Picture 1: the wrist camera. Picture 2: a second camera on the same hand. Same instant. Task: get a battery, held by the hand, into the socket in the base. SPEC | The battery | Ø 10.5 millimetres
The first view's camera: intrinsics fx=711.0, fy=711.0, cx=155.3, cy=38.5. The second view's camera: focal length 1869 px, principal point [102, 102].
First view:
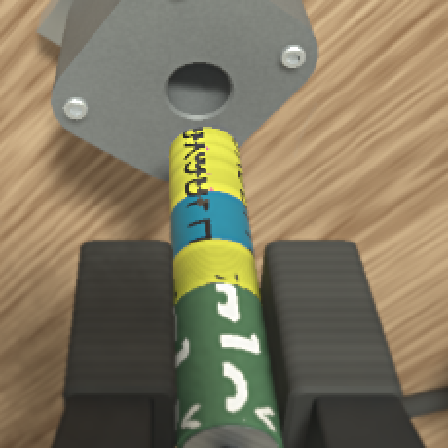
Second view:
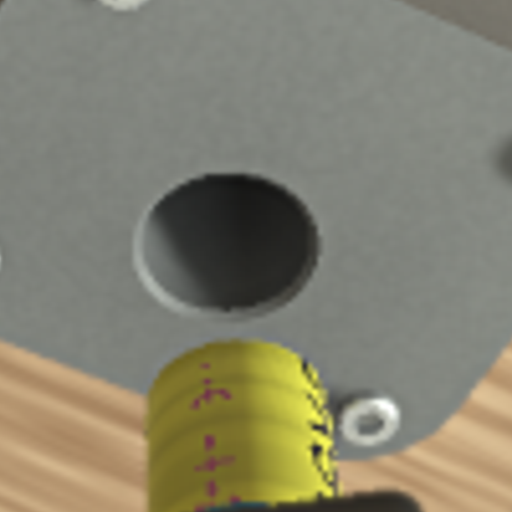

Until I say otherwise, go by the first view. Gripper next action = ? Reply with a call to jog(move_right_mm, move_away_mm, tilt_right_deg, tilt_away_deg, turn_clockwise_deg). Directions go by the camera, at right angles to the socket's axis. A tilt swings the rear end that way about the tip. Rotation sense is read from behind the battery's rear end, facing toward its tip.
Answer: jog(0.0, 0.1, 0, 0, 0)
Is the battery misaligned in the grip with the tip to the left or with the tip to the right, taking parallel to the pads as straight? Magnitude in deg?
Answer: 0°
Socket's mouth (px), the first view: [198, 91]
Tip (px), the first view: [203, 153]
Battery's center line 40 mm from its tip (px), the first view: [226, 413]
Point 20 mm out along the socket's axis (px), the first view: [205, 174]
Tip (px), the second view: [236, 407]
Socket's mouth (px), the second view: [225, 248]
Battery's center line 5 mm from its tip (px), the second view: [240, 467]
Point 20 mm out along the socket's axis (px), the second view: [238, 461]
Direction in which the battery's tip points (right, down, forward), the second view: [0.02, -0.52, 0.86]
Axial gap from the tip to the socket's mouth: 15.5 mm
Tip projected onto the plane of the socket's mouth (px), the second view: [226, 248]
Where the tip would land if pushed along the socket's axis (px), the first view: [198, 91]
